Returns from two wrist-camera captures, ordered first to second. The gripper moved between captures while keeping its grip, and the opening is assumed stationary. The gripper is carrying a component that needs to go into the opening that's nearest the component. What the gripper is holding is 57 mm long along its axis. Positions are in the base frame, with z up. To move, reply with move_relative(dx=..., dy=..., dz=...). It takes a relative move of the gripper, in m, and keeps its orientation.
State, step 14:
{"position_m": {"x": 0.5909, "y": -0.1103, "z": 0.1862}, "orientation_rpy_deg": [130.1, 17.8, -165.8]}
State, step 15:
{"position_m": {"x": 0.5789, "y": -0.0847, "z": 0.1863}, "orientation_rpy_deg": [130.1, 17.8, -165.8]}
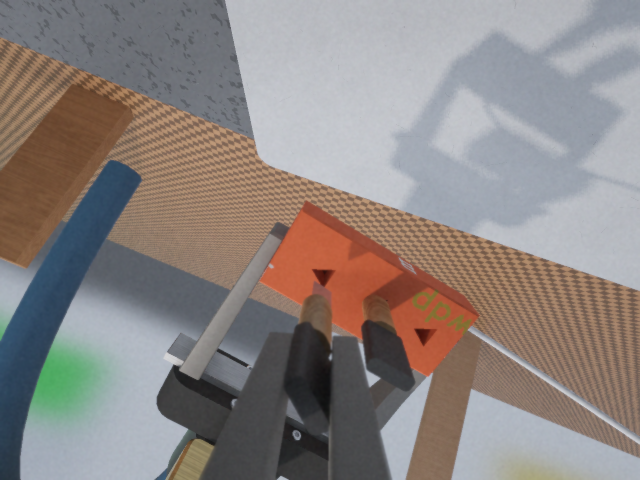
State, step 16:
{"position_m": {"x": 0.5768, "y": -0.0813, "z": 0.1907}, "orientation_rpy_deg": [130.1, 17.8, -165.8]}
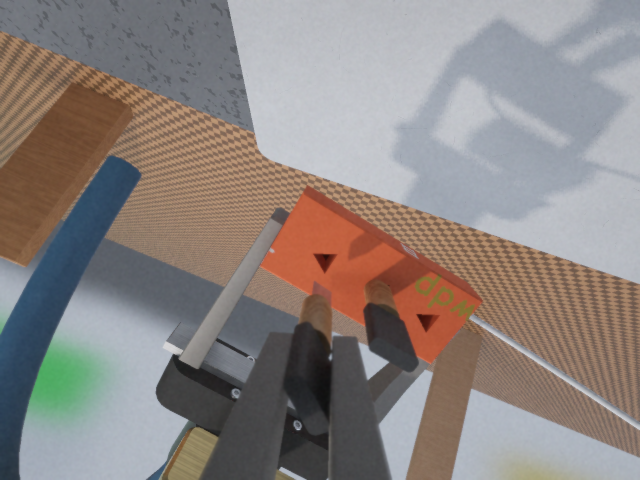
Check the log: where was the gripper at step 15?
{"x": 0.5789, "y": -0.0847, "z": 0.1863}
